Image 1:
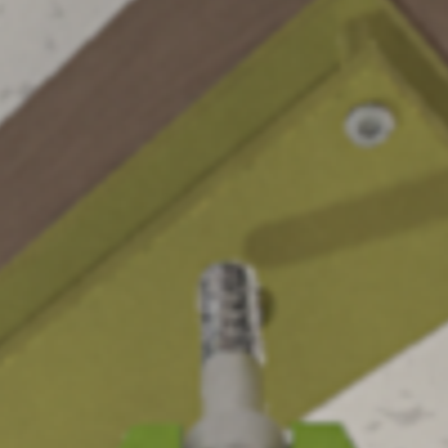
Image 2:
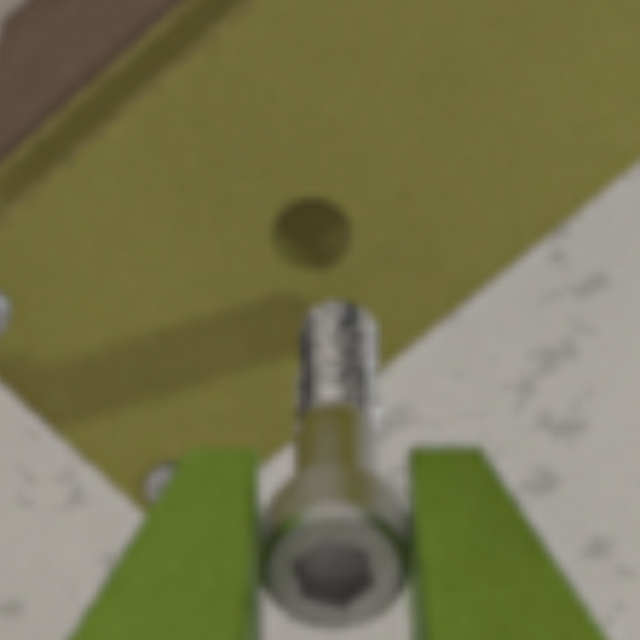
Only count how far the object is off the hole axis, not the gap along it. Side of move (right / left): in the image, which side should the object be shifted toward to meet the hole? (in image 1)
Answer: Right
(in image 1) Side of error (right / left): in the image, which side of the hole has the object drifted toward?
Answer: Left
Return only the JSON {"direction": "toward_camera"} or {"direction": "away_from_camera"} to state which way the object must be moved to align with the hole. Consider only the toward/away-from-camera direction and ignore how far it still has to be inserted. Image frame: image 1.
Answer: {"direction": "away_from_camera"}
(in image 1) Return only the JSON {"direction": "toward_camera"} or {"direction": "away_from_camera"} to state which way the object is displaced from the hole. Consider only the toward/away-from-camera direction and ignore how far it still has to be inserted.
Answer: {"direction": "toward_camera"}
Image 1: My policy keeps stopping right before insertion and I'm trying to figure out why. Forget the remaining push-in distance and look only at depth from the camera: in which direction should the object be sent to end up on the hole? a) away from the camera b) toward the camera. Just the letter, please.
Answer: a
